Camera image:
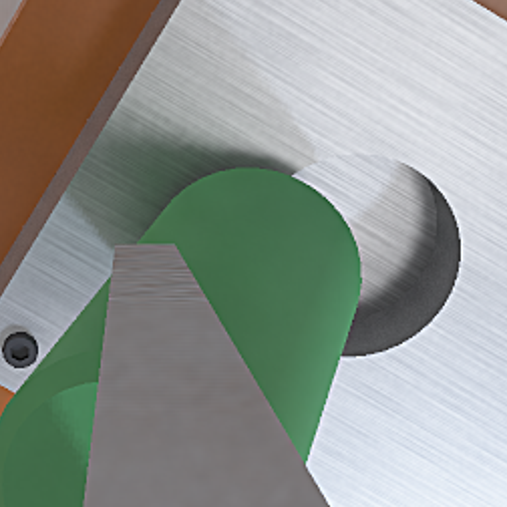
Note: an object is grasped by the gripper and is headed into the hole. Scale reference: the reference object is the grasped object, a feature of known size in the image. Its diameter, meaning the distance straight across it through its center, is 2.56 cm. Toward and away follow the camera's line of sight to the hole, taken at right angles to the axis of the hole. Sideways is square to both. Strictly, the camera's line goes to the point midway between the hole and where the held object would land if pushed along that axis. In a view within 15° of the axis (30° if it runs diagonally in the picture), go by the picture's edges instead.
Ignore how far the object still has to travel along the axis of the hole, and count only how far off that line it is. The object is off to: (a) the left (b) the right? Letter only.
a
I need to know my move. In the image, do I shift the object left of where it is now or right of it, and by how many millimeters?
Right of it, 11.1 mm
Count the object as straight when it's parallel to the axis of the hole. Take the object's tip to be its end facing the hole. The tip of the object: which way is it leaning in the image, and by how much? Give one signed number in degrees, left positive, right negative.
-15°
